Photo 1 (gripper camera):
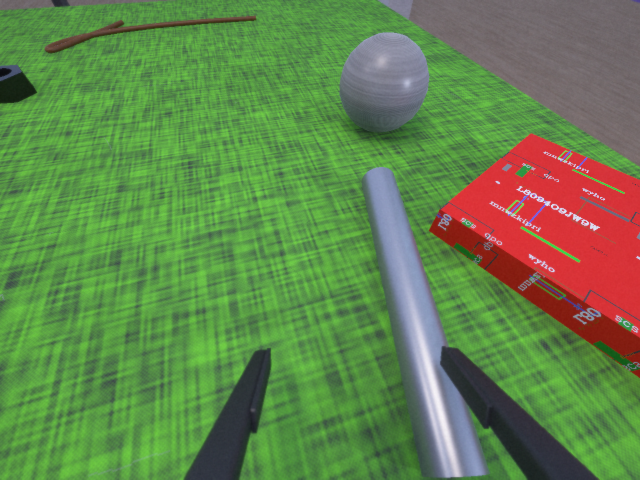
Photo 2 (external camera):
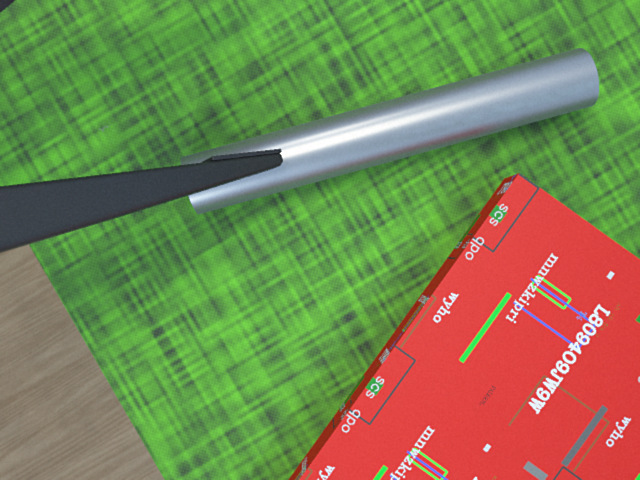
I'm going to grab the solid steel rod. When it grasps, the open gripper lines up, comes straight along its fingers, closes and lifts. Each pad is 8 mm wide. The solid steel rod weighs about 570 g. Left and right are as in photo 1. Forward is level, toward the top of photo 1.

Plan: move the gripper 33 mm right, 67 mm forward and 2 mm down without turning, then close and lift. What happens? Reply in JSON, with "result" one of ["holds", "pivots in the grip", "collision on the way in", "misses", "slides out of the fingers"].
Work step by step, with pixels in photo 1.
Open fingertips: (346, 227) and (467, 227)
Their height above the table: 31 mm
Way in: clear.
Between the pads: nothing. They close 5 mm to the side of it.
Answer: {"result": "misses"}
